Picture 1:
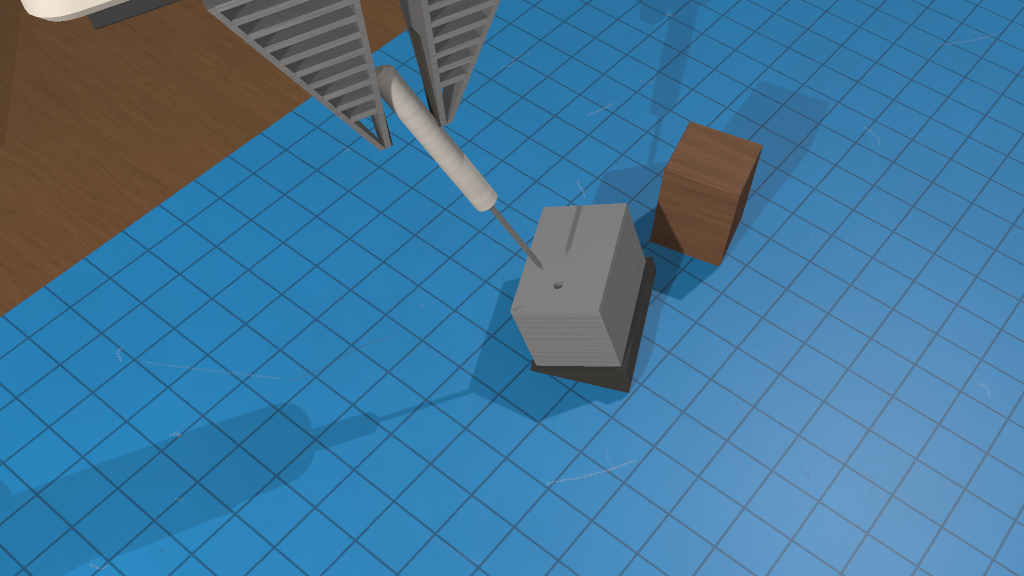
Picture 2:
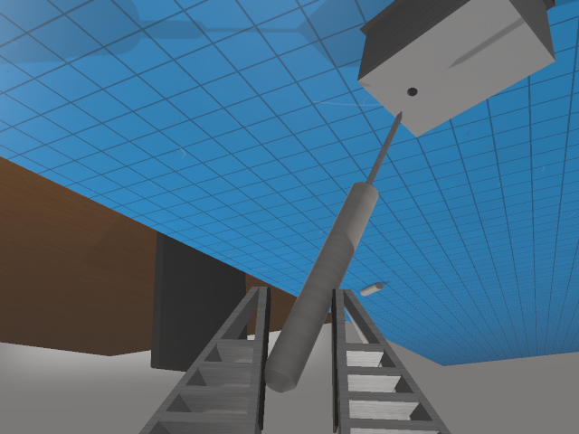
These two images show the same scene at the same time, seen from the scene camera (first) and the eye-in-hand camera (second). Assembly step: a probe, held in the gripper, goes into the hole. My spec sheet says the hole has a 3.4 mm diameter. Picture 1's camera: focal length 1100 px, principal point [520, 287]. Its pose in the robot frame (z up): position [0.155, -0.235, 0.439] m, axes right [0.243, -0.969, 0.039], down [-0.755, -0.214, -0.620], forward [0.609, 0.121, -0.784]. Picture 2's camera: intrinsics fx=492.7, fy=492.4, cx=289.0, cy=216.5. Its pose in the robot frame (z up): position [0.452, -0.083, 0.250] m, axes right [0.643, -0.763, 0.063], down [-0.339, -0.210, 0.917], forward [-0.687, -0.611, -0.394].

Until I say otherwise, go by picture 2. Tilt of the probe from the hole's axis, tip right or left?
right
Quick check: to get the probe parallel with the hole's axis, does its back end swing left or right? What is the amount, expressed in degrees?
right, 12°
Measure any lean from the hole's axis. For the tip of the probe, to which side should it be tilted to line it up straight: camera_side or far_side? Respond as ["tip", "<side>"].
["tip", "camera_side"]
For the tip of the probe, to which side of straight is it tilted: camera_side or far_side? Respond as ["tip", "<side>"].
["tip", "far_side"]
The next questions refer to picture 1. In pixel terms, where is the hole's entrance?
[558, 285]
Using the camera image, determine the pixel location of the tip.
[542, 269]
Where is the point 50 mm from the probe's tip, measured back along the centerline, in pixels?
[463, 173]
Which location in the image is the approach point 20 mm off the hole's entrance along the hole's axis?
[540, 244]
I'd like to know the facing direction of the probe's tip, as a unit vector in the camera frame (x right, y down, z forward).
[0.48, 0.55, 0.68]
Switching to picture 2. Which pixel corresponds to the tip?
[401, 111]
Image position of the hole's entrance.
[412, 91]
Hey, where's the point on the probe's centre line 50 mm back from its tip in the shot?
[348, 228]
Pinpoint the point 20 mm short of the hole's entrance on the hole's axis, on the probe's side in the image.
[408, 134]
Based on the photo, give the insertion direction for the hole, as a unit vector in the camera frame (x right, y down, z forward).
[0.21, -0.79, 0.58]
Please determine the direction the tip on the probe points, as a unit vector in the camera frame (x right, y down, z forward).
[0.40, -0.72, 0.57]
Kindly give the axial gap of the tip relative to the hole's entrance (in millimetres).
10.0 mm
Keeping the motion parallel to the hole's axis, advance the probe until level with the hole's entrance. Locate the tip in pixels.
[404, 91]
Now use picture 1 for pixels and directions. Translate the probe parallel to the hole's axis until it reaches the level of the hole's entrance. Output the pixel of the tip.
[551, 289]
